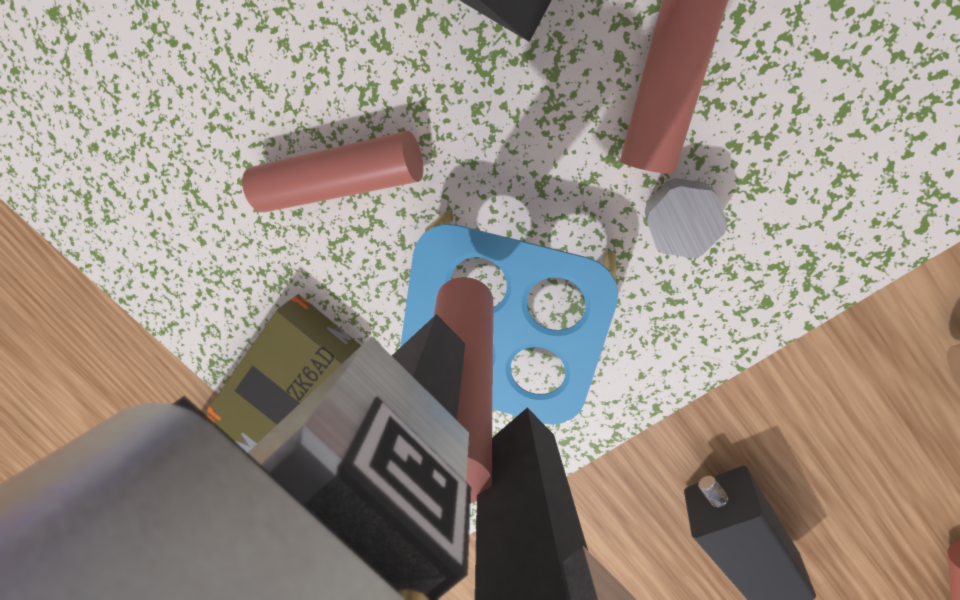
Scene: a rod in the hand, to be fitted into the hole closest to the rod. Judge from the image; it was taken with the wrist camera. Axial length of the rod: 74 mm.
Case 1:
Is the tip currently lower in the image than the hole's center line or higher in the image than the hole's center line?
higher
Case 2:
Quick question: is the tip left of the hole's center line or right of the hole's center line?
right
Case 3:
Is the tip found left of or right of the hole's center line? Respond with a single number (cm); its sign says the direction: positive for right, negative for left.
0.1
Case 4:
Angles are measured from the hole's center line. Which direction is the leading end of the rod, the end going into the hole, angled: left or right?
left
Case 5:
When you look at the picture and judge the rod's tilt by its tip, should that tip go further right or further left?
The tip should go further right.
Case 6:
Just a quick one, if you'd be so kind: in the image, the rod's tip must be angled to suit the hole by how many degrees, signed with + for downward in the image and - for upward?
+12°
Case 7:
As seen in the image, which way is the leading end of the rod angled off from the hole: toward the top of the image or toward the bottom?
top
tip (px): [464, 301]
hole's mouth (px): [477, 285]
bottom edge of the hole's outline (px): [478, 311]
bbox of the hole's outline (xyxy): [450, 258, 506, 311]
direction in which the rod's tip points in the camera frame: [0.03, -0.58, 0.82]
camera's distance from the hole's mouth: 21.1 cm
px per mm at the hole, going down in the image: 2.4
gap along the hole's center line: 2.4 cm
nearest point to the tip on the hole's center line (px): [462, 309]
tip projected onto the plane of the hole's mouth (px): [480, 277]
